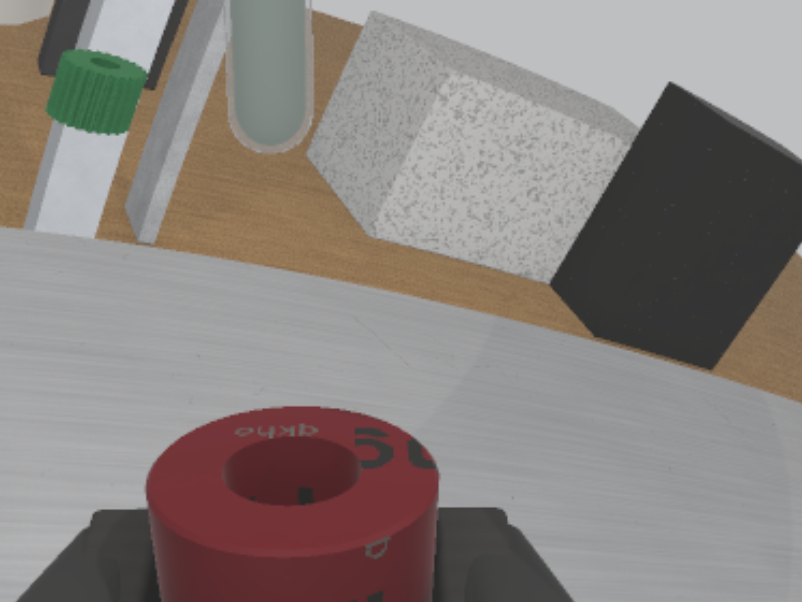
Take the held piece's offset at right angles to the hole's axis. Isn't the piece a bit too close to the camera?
No

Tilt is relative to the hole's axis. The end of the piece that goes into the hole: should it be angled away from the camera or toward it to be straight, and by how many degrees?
Toward the camera, 6°

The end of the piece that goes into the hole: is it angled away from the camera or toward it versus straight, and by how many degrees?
Away from the camera, 6°

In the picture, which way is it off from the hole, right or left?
left

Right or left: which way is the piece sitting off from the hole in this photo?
left

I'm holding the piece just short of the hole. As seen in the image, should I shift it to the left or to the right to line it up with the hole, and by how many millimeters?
To the right, 0.8 mm
